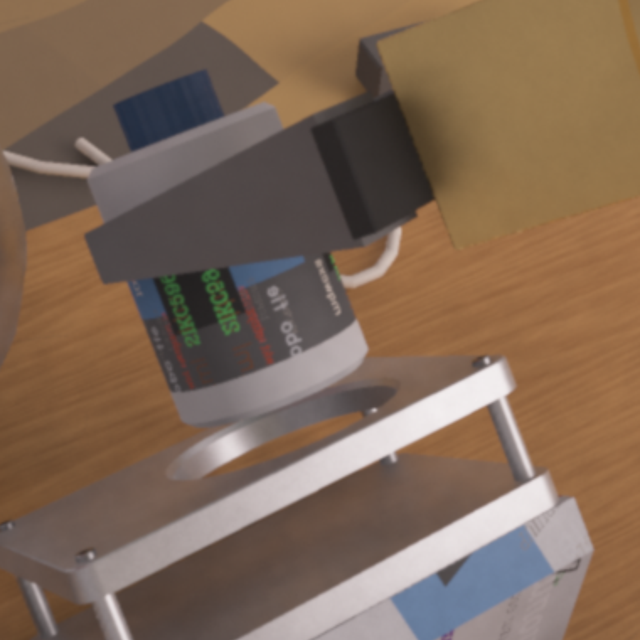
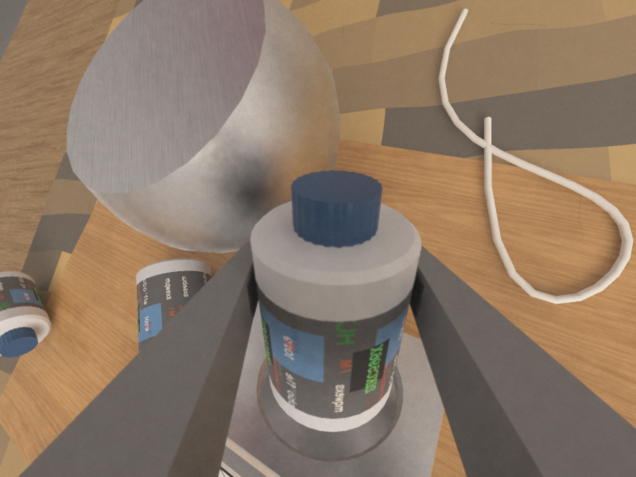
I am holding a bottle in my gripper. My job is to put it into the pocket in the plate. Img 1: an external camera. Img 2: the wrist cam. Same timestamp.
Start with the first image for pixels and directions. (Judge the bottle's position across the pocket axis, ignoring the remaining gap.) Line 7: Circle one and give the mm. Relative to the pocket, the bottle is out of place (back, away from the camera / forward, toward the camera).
Forward, toward the camera, 1 mm
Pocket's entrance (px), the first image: [282, 427]
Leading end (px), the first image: [277, 390]
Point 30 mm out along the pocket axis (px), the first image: [237, 310]
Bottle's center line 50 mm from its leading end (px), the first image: [201, 194]
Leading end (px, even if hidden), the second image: [330, 369]
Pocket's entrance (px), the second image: [329, 377]
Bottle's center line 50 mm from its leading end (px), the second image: [333, 267]
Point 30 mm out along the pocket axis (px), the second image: [331, 327]
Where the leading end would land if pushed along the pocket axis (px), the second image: [329, 383]
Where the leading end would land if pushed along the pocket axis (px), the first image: [290, 425]

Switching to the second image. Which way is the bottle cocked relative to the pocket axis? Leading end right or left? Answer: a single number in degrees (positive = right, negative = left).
0.0
